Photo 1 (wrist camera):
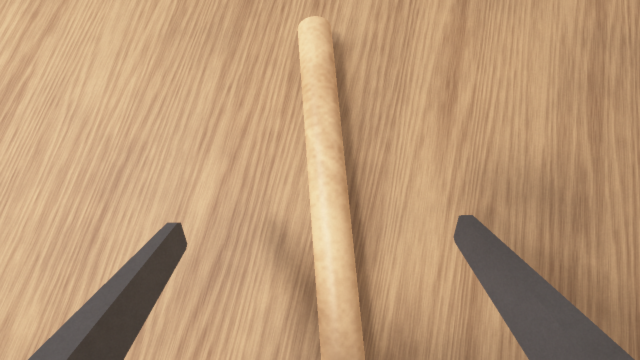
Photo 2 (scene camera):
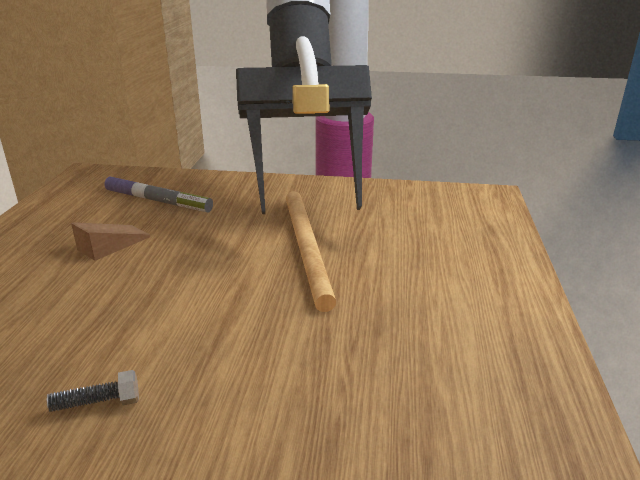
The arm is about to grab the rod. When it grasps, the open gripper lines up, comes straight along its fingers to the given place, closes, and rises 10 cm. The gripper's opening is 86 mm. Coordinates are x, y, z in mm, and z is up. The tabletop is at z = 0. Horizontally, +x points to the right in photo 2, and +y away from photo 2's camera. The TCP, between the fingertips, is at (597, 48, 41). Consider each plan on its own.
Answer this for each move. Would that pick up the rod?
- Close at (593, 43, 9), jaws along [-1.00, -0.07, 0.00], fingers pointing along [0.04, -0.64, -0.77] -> Yes
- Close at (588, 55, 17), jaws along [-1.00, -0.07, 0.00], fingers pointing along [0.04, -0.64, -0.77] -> No
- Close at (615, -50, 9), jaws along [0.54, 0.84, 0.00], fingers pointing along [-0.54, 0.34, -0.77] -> No
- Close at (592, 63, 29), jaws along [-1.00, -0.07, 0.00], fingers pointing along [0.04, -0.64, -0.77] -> No
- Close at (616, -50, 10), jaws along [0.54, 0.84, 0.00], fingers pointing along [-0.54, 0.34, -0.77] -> No
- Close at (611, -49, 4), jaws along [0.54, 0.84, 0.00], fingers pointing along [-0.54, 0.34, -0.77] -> No
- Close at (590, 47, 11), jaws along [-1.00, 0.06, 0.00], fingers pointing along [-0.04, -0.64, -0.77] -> Yes
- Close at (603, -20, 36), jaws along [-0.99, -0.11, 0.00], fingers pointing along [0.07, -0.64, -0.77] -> No
